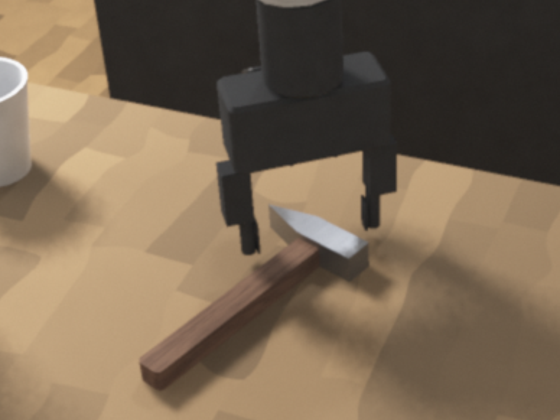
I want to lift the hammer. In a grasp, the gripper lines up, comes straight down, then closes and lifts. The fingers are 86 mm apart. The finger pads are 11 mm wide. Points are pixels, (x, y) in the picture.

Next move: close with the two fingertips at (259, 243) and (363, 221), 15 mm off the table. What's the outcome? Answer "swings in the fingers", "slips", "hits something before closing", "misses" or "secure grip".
secure grip
